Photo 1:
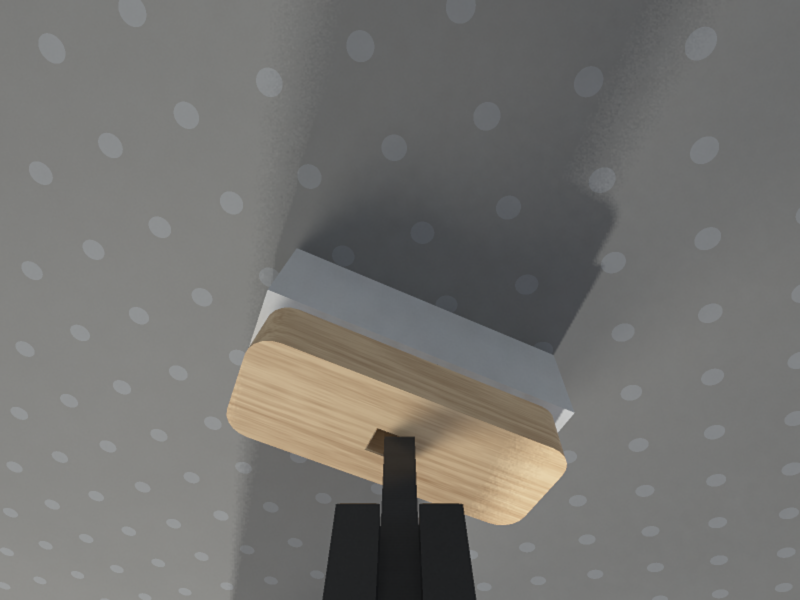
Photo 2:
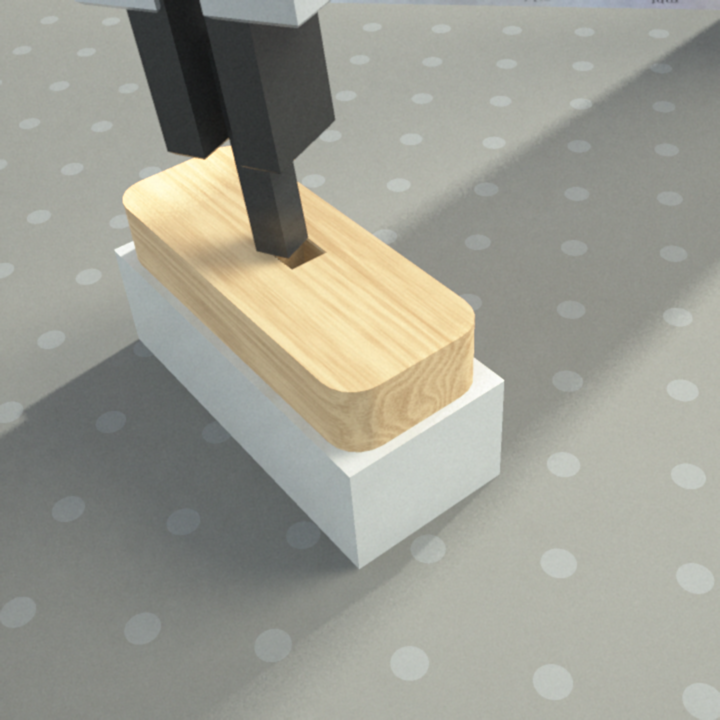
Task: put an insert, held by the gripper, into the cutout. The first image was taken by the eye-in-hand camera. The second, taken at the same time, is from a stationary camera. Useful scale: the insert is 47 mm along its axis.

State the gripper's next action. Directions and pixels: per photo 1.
Tilt the insert's tail end 4° left, pivoting on its tip. Turn it 23° clockwise, as seen from its tail end. Move the insert 4 mm left. Then guide it straight in.
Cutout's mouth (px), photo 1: (386, 444)
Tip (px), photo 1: (399, 447)
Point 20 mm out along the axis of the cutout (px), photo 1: (377, 506)
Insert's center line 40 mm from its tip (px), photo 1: (399, 595)
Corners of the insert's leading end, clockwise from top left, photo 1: (384, 436), (414, 436), (414, 458), (384, 458)
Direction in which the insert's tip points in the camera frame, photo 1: [0.00, -0.48, 0.88]
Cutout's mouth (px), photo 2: (296, 251)
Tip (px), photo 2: (282, 244)
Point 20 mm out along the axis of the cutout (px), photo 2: (286, 173)
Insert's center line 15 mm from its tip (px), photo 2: (269, 186)
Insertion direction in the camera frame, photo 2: [0.06, 0.73, 0.68]
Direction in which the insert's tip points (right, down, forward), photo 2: [0.13, 0.74, 0.65]
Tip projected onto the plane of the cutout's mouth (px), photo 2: (282, 246)
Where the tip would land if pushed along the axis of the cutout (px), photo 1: (399, 446)
